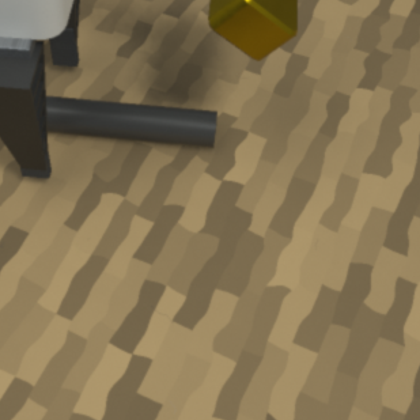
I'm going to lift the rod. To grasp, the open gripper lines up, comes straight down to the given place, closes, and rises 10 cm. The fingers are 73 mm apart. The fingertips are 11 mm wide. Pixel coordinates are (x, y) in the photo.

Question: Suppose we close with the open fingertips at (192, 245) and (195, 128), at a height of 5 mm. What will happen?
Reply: A finger hits the rod on the way in.
